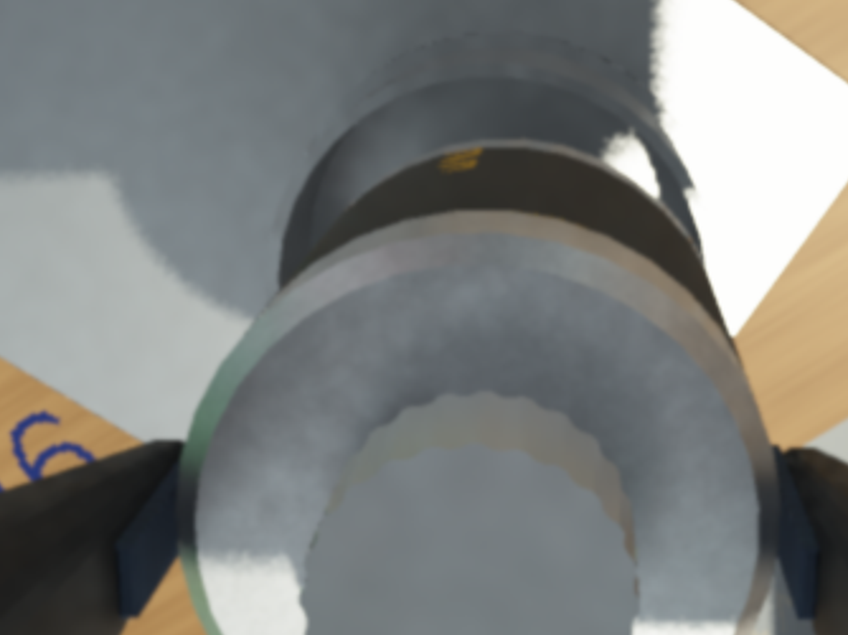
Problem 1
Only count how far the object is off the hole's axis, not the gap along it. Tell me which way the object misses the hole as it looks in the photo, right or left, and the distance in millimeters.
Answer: Right, 3 millimeters
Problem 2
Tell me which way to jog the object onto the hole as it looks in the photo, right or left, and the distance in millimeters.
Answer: Left, 3 millimeters
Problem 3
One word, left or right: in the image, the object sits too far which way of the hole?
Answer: right
